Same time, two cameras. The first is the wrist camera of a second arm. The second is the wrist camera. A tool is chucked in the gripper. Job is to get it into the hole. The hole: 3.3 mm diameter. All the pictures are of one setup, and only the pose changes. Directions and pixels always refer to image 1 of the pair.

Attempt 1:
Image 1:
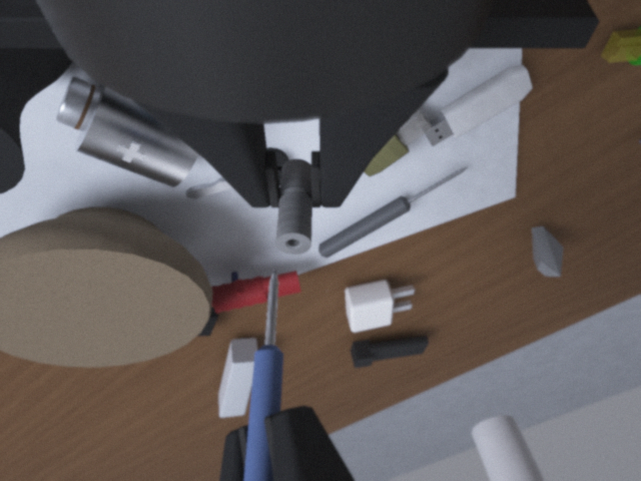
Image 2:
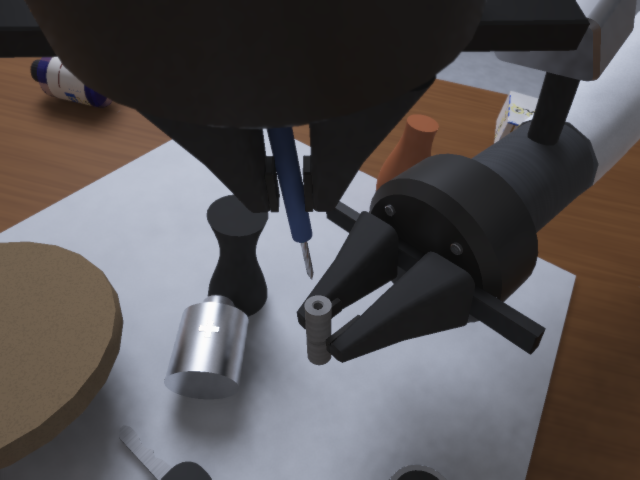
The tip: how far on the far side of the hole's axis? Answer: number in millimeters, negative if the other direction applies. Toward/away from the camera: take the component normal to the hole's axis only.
-0.5

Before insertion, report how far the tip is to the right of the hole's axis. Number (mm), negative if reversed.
-4.3

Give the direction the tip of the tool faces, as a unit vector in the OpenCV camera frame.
[0.00, -0.86, 0.50]

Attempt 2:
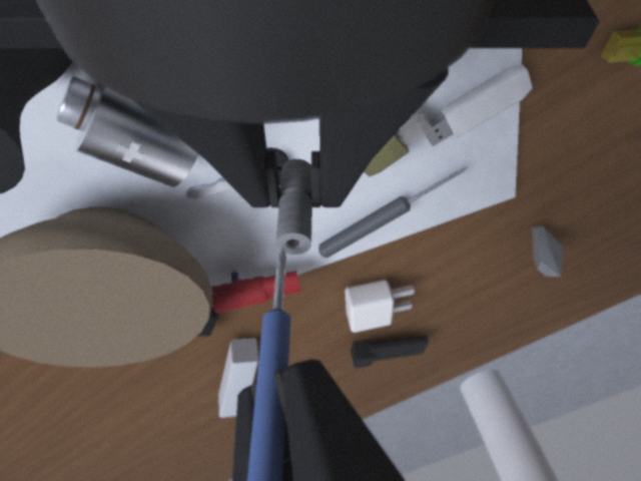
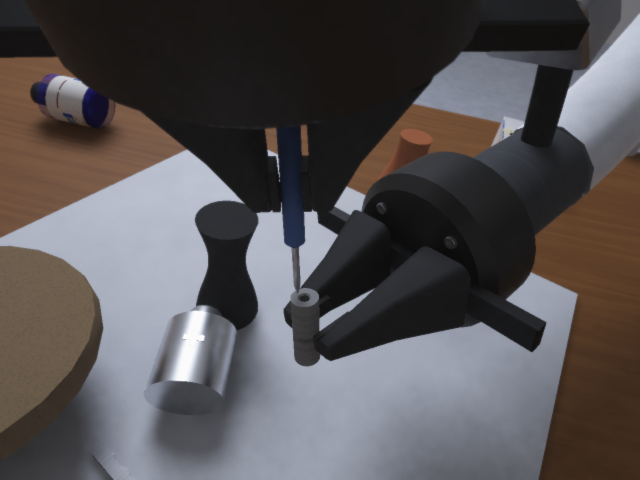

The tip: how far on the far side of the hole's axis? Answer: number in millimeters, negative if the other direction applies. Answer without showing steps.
1.0

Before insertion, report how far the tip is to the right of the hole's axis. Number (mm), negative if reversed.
-2.8

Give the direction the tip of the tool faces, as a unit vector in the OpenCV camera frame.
[0.00, -0.78, 0.62]

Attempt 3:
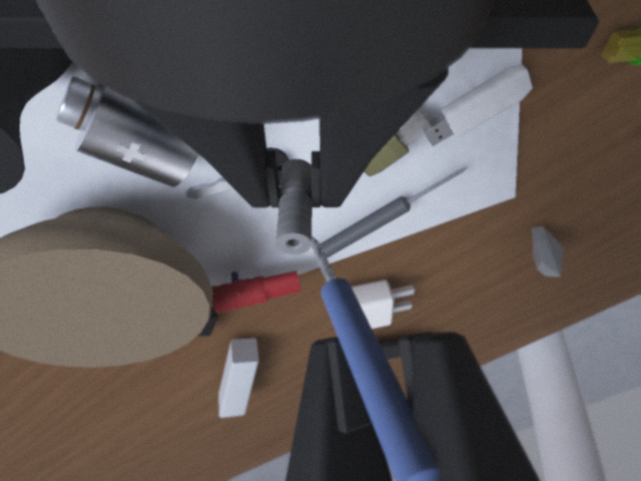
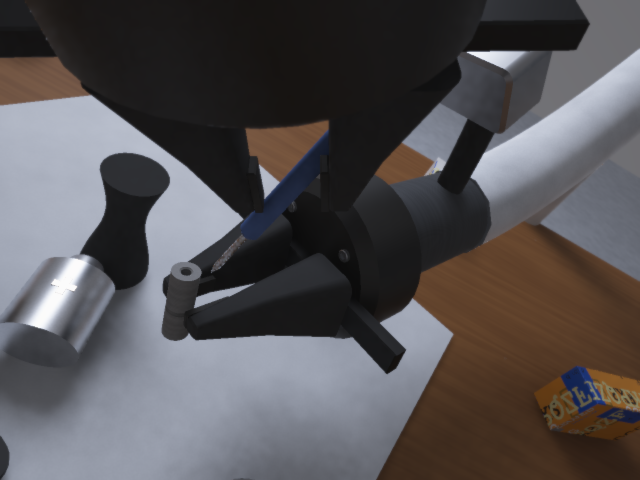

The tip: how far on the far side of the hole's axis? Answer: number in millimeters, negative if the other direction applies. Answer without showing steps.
-6.2

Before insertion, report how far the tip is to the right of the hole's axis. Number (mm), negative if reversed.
4.6

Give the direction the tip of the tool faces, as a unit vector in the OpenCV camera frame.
[-0.27, -0.53, 0.80]

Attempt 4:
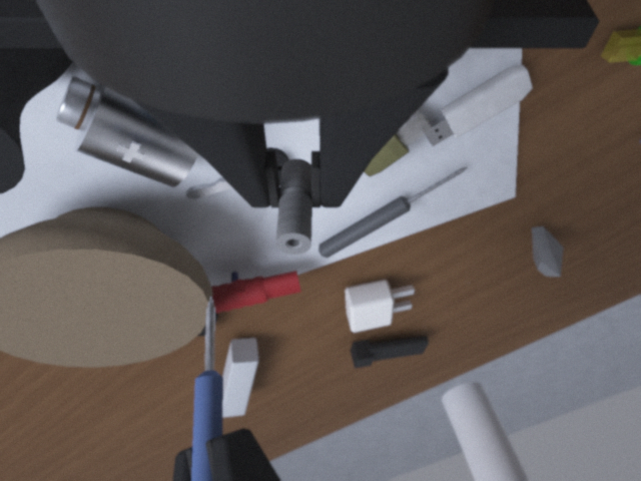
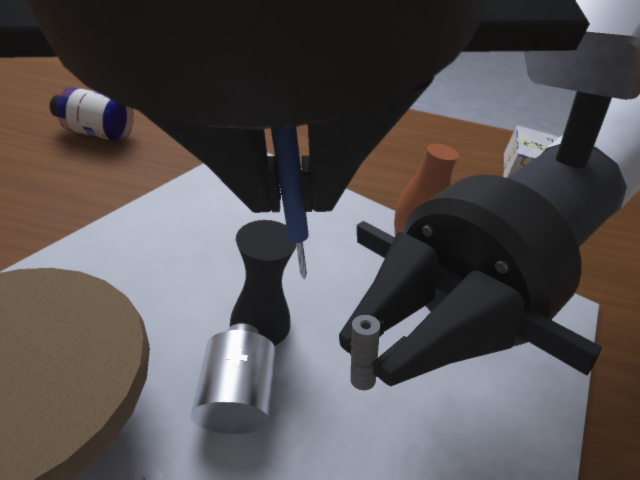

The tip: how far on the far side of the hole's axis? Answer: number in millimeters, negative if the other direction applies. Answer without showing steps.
12.6

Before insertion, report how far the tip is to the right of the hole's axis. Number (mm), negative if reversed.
-19.6

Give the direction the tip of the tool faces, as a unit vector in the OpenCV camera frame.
[-0.11, -0.87, 0.48]

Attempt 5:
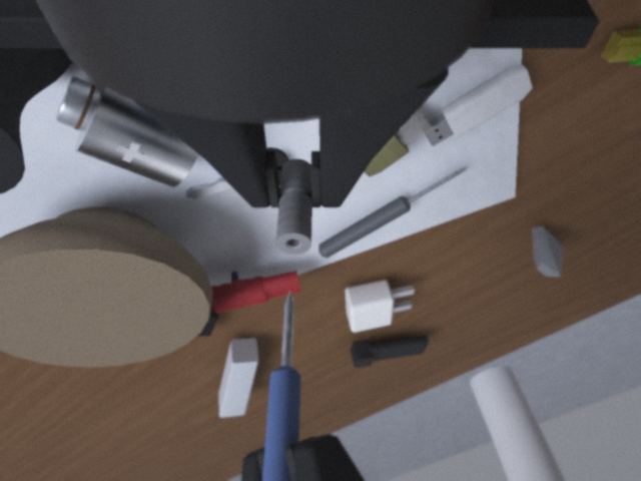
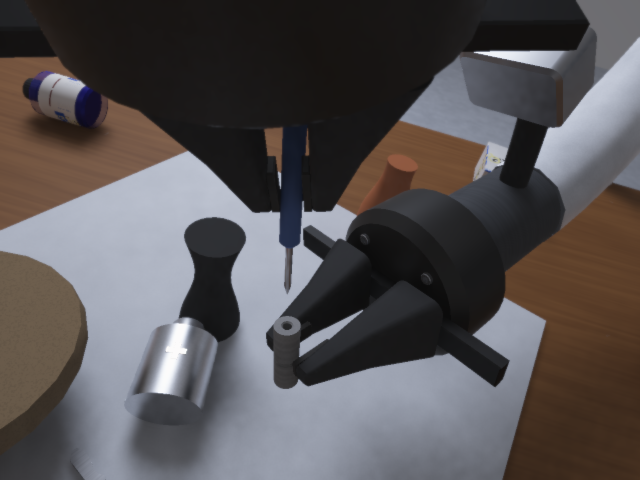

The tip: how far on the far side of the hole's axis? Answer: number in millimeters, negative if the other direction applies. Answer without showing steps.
0.2

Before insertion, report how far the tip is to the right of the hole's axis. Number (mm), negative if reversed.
-0.1

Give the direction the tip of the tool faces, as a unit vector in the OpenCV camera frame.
[-0.01, -0.77, 0.64]
